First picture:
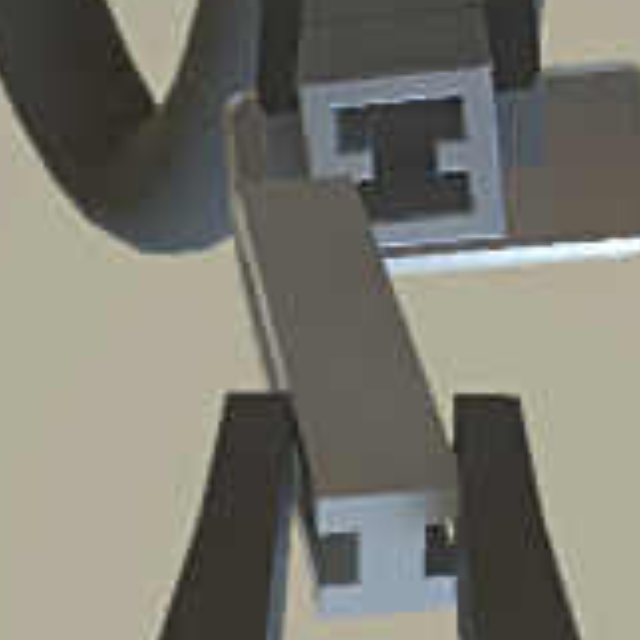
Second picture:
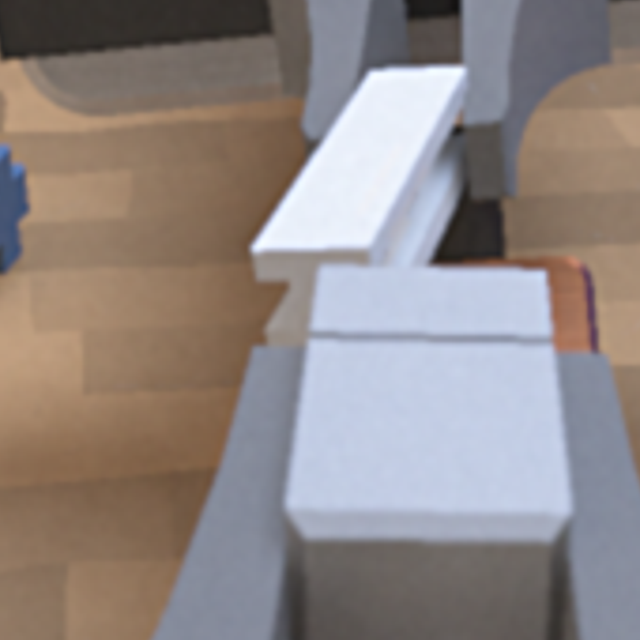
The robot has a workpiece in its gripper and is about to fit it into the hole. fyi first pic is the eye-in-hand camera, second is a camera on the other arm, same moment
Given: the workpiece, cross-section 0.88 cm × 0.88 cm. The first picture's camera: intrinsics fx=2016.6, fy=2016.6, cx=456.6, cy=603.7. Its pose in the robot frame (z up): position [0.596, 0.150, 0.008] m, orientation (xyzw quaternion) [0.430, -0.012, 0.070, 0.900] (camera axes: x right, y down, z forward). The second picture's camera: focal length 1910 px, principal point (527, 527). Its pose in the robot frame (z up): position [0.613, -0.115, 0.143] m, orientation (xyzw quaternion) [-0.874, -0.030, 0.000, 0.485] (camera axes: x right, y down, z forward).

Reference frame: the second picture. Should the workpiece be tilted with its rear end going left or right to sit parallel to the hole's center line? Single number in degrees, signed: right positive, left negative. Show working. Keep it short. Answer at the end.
Tip at (318, 303)
30 mm back along its center line: (398, 162)
If it were straight, that would be at (338, 160)
The difference has a component of 59.6 px right
At about 11.55 px/mm, that's 59.6 / 11.55 = 5.2 mm
Its rear end leans asin(5.2 / 30) = 10° that way, so its tip points left
Answer: -10

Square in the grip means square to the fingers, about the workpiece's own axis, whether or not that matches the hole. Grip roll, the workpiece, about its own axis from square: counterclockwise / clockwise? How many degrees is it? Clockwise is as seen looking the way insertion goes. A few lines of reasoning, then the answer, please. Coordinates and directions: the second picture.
Across its tip, its midline runs from (261, 305) to (376, 302)
Square in the fingers, that would run from (261, 305) to (376, 302)
So it's rolled about 0°
Answer: 0°

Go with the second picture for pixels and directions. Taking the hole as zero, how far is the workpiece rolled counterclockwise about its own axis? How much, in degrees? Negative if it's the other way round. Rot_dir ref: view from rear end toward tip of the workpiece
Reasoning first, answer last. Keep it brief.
Across its tip, its midline runs from (261, 305) to (376, 302)
Matched to the hole, that would run from (260, 298) to (377, 309)
So it's rolled about 7° clockwise
Answer: -7

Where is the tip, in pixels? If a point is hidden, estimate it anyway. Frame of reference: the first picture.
(294, 231)

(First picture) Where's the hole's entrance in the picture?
(403, 161)

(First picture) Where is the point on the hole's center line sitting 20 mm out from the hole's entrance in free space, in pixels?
(405, 285)

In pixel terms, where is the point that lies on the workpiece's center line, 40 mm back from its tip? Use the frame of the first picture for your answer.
(385, 531)

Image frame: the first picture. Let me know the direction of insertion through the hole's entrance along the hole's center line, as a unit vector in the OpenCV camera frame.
[-0.03, -0.62, 0.79]

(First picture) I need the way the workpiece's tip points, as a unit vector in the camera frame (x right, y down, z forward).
[-0.20, -0.60, 0.78]

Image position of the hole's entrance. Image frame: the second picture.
(431, 366)

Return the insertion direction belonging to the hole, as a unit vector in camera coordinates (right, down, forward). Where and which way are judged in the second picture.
[0.04, 0.52, -0.86]

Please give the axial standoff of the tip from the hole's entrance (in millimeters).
9.8 mm

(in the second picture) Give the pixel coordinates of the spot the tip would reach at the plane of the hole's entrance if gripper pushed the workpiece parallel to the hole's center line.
(310, 362)

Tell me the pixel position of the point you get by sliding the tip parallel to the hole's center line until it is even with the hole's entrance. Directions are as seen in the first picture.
(299, 173)

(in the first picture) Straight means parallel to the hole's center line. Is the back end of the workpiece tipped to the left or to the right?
right
